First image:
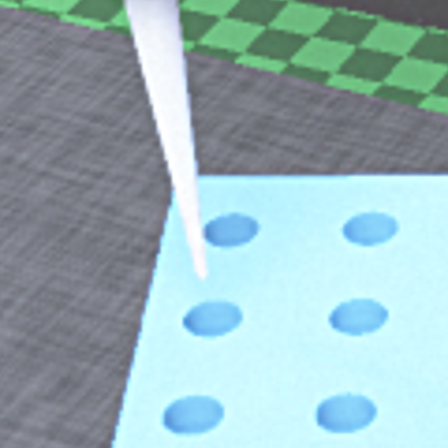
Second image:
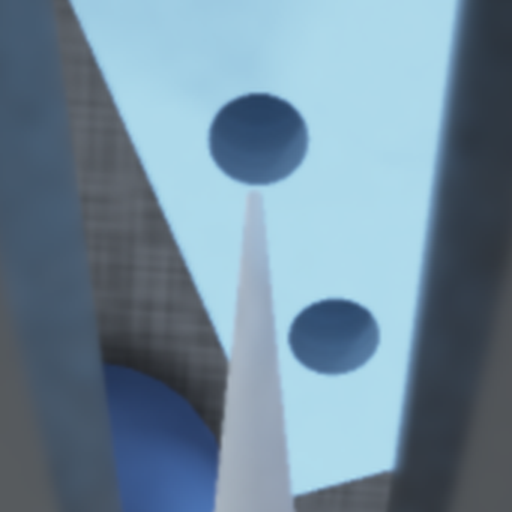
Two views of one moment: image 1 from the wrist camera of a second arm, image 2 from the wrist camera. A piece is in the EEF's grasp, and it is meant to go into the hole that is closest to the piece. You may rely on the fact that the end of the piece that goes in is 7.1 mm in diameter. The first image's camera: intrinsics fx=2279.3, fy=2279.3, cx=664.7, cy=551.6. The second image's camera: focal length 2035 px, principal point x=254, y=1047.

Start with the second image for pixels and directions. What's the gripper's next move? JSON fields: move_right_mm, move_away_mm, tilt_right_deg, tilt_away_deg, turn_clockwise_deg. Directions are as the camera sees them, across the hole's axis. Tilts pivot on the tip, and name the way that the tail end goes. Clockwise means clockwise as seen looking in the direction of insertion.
{"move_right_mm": 0.3, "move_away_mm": 0.0, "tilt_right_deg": 0, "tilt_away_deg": 0, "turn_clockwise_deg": 0}

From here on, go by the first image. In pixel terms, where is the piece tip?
x=202, y=274

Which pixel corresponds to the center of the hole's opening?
x=212, y=318

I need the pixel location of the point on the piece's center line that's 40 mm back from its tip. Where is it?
x=157, y=34

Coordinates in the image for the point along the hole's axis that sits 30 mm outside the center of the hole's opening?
x=180, y=148

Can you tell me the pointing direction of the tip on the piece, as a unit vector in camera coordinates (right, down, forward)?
[0.01, 0.71, 0.70]

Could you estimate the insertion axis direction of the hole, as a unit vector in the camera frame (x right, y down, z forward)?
[0.01, 0.71, 0.70]

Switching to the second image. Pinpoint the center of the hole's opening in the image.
x=258, y=140

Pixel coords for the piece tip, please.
x=254, y=197

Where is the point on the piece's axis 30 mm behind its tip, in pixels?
x=254, y=441

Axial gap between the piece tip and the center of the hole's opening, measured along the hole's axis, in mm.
8.1 mm

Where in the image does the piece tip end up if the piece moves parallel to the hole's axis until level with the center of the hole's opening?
x=254, y=139

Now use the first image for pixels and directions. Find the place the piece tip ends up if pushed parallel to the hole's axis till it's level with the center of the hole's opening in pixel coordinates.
x=210, y=318
